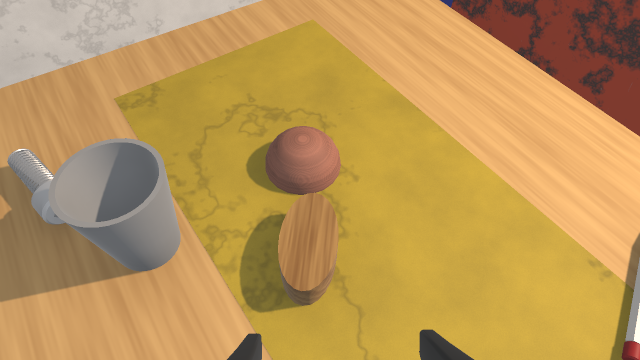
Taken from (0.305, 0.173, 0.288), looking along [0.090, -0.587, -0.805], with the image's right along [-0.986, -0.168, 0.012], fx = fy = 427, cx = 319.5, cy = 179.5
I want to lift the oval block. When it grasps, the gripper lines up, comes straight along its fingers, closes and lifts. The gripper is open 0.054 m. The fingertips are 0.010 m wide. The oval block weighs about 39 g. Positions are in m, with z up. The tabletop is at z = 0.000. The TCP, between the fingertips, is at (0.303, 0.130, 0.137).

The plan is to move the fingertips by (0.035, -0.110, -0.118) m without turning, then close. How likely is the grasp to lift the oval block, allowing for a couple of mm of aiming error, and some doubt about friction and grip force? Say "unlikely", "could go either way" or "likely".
likely
